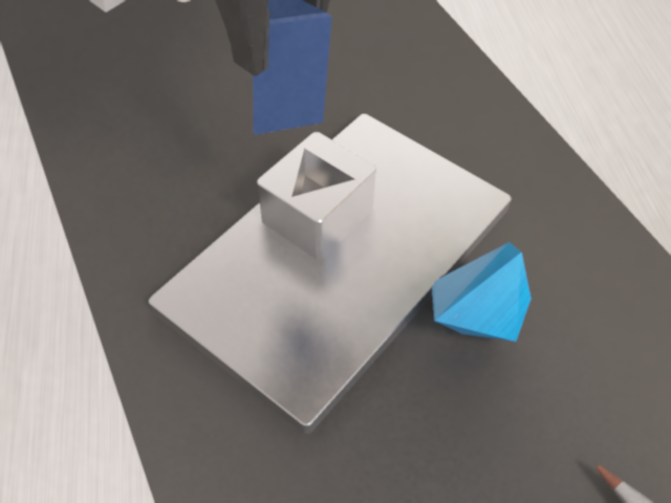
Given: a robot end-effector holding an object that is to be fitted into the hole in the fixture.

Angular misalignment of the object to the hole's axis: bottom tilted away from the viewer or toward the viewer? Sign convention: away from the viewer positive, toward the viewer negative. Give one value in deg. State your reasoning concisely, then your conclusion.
If it were straight, the object would be seen about 47° from end-on
It's seen about 52° from end-on
Its rear end leans 52 - 47 = 5° away from the viewer, so its bottom points toward the viewer
Answer: -5
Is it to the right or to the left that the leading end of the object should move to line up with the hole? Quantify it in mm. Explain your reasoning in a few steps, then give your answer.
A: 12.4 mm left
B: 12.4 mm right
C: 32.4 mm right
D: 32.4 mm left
Bottom at (281, 118), hole at (317, 174)
Gap along the axis ≈ 44.9 mm
Pushed straight in, it lands at (287, 201)
Its miss has a component of 30.9 px to the left
Scale that way ≈ 2.5 px/mm
Offset = 30.9 / 2.5 = 12.4 mm
Answer: B
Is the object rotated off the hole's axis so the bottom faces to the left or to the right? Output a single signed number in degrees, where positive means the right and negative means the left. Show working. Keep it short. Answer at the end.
Bottom at (281, 118)
30 mm back along its center line: (284, 42)
If it were straight, that would be at (277, 47)
The difference has a component of 7.1 px to the right
At about 3.18 px/mm, that's 7.1 / 3.18 = 2.2 mm
Its rear end leans asin(2.2 / 30) = 4° that way, so its bottom points to the left
Answer: -4
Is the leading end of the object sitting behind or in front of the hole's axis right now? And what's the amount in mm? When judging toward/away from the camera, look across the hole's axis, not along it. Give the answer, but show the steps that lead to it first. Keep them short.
Bottom at (281, 118), hole at (317, 174)
Gap along the axis ≈ 44.9 mm
Pushed straight in, it lands at (287, 201)
Its miss has a component of 26.4 px toward the viewer
Scale that way ≈ 1.88 px/mm
Offset = 26.4 / 1.88 = 14.0 mm
Answer: in front, 14.0 mm
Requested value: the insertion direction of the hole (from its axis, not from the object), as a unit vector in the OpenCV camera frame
[-0.01, 0.59, 0.81]
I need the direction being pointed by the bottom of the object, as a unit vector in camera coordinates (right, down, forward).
[-0.08, 0.66, 0.74]
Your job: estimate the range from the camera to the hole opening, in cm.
30.4 cm
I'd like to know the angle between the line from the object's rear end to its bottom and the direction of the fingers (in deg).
10°
